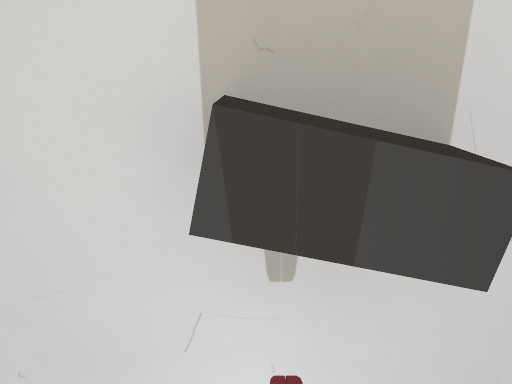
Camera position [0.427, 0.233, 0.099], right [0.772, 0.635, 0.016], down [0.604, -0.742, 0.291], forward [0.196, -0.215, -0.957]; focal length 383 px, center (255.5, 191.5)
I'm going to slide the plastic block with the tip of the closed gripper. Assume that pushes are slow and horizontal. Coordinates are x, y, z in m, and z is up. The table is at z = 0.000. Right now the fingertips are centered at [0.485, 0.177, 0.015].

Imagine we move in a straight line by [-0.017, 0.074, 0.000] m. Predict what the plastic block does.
It slides, and turns counterclockwise by about 45° (seen from above).

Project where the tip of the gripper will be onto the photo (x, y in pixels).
[447, 130]
